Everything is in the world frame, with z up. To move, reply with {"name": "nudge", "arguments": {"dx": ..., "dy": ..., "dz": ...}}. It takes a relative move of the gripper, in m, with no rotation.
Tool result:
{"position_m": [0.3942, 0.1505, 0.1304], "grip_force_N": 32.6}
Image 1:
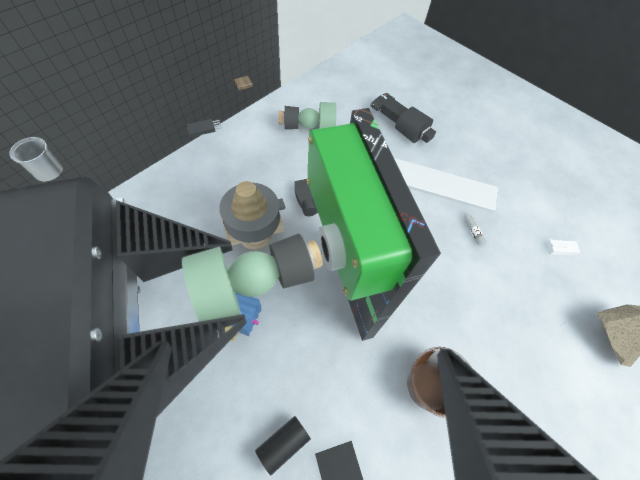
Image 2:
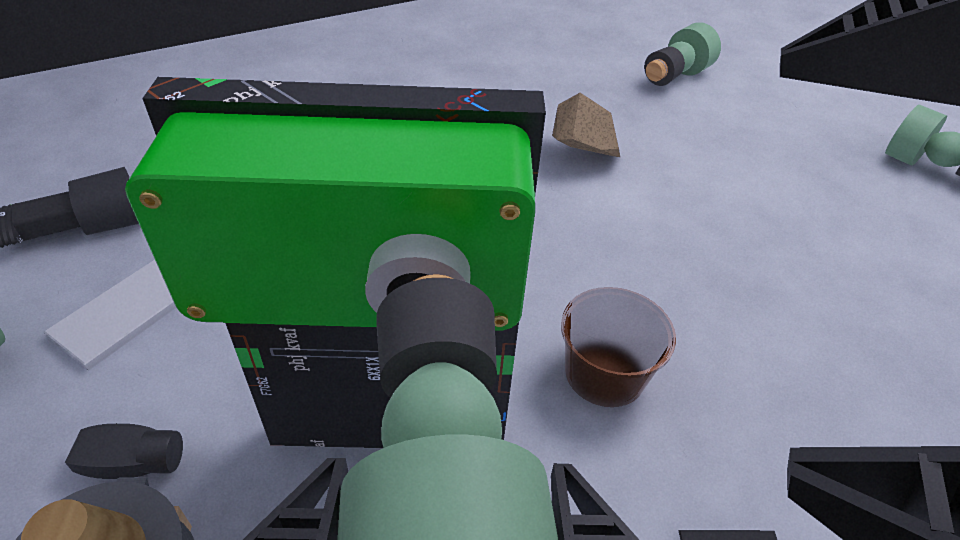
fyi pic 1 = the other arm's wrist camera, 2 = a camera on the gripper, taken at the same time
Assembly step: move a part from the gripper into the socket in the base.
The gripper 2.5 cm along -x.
{"name": "nudge", "arguments": {"dx": -0.0250, "dy": 0.0000, "dz": 0.0000}}
